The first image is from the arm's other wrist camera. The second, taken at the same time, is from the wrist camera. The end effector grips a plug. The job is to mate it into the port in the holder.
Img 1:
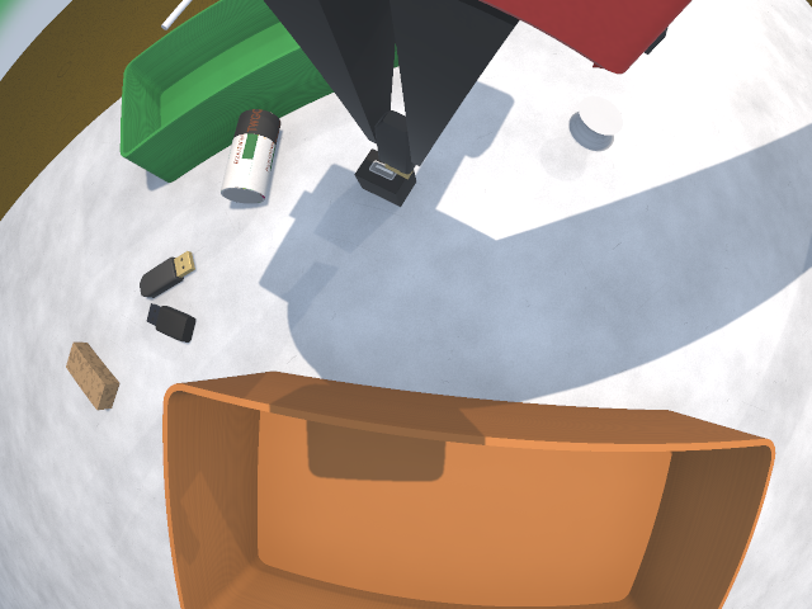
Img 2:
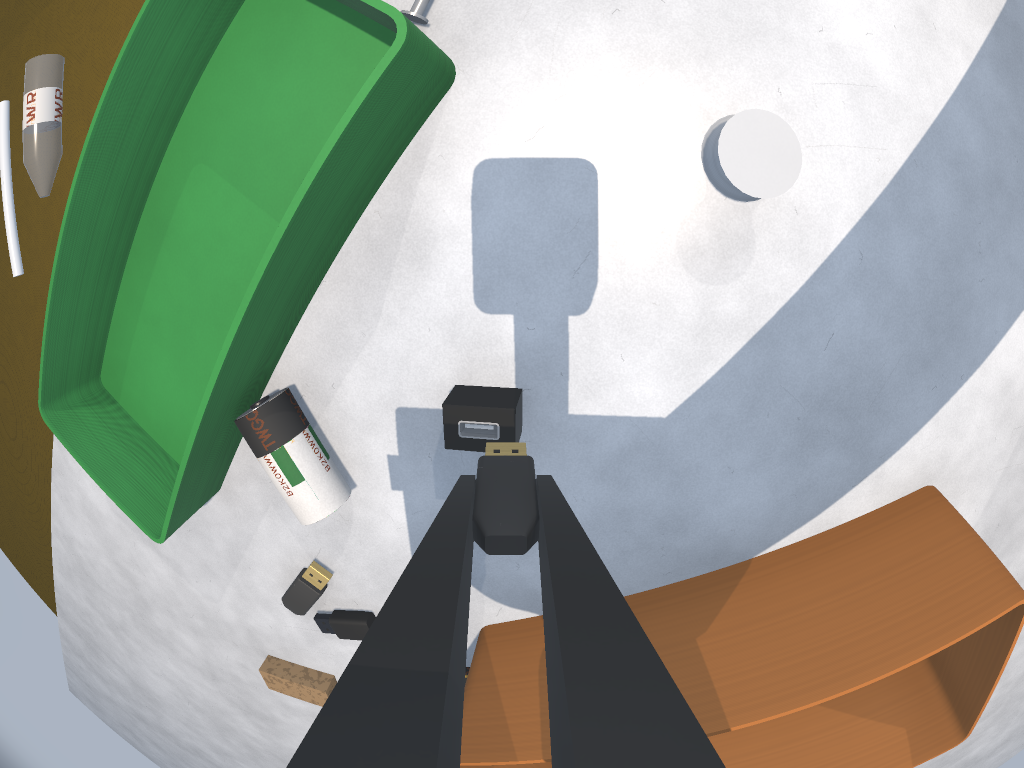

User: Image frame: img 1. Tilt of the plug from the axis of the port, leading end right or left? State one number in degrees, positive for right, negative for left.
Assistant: -6
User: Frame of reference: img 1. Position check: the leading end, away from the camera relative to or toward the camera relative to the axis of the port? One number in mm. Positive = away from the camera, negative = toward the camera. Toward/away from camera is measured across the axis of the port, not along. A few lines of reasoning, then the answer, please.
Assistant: Img 1: leading end at (398, 169), port at (383, 170)
Img 2: leading end at (505, 448), port at (478, 430)
Let g be the gap along the axis, d the offset away from img 1's camera, and s the offset to the right in img 1
s ≈ 6.9 mm
In img 1 it looks -2.3 mm out along the axis: 0.48 g + 0.88 d - 0.03 s = -2.3
In img 2 it looks 1.6 mm out along the axis: 0.49 g - 0.27 d - 0.83 s = 1.6
Solving: g = 10.5 mm, d = -8.1 mm
So: -8.1
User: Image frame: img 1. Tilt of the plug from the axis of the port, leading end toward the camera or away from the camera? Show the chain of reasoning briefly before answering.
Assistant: If it were straight, the plug would be seen about 28° from end-on
It's seen about 22° from end-on
Its rear end leans 28 - 22 = 6° toward the camera, so its leading end points away from the camera
So: Away
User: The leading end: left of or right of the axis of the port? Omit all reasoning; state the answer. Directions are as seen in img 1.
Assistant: Right
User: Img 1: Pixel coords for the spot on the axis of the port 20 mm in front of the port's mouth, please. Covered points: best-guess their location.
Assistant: (375, 150)
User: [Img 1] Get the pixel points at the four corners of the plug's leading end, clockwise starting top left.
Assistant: (389, 159), (412, 171), (407, 179), (384, 167)
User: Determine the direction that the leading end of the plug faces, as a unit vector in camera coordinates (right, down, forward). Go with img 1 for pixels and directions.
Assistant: [0.00, 0.00, 1.00]
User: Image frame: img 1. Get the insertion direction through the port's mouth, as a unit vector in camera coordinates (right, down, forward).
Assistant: [0.13, 0.08, 0.99]
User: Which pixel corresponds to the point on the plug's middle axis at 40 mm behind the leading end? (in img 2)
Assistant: (505, 531)
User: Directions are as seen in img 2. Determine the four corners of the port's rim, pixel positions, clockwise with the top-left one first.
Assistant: (459, 422), (497, 424), (497, 438), (460, 435)
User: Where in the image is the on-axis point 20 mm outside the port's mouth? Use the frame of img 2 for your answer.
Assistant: (464, 460)
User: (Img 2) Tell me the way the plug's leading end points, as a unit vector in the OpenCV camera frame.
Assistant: [0.00, -0.37, 0.93]
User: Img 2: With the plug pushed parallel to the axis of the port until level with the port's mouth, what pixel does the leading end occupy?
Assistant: (511, 433)
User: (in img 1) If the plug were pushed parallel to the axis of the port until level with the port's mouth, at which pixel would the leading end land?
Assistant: (401, 179)
